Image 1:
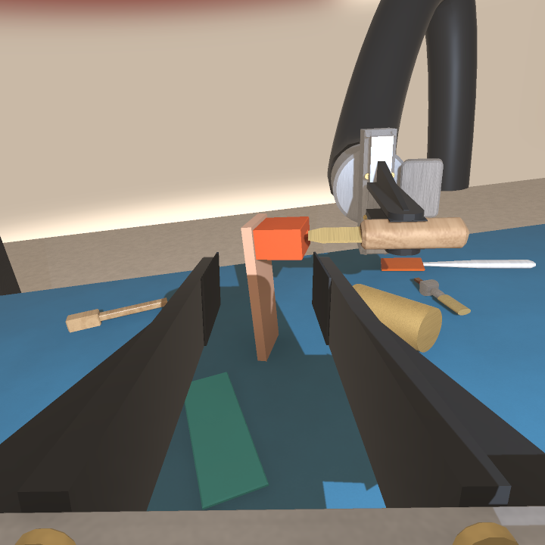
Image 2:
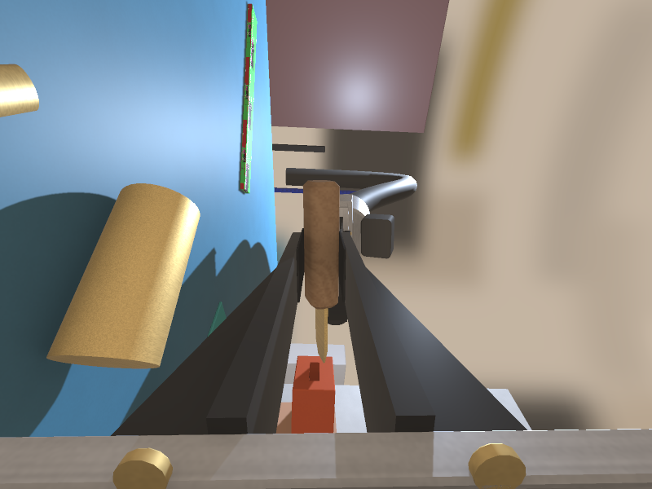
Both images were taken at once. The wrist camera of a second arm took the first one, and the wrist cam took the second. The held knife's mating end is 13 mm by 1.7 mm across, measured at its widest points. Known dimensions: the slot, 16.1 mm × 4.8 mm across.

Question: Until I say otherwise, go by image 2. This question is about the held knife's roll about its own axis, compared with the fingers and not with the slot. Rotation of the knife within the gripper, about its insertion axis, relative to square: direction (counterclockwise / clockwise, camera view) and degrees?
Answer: counterclockwise, 19°
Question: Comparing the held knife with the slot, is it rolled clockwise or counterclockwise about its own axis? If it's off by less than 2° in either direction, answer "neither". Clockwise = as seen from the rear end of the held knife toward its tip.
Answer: counterclockwise
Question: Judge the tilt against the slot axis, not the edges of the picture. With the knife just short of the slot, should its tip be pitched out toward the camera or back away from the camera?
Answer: Out toward the camera
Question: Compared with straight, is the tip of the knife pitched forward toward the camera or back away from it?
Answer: The tip is pitched back away from the camera.
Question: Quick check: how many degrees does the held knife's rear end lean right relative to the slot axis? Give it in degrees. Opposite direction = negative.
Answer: -2
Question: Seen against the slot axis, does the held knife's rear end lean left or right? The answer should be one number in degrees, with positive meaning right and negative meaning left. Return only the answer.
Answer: -2
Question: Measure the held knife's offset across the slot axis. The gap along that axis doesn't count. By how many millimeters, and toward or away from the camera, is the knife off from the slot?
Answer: 7.5 mm away from the camera.
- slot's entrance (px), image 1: (305, 237)
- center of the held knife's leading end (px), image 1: (308, 235)
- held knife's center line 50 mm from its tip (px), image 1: (396, 233)
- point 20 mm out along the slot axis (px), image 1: (339, 236)
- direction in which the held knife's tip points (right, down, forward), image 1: [-0.99, 0.01, 0.12]
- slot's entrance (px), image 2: (314, 371)
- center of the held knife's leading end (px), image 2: (321, 357)
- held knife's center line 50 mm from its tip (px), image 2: (321, 262)
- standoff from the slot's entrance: 2.7 mm
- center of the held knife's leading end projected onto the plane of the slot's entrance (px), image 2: (321, 363)
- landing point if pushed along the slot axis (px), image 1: (303, 235)
